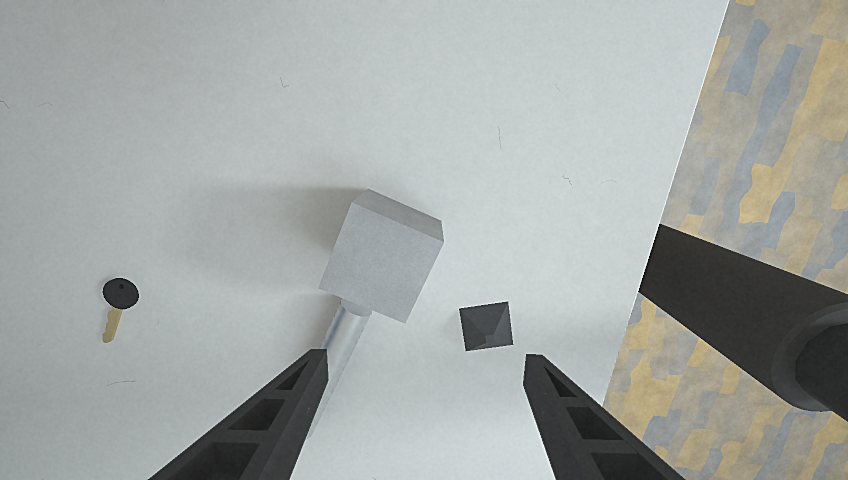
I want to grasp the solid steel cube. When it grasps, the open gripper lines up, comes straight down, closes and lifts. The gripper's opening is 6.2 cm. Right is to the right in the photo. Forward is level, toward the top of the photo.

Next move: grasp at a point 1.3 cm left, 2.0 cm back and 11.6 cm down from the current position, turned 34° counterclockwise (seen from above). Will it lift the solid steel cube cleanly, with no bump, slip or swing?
No
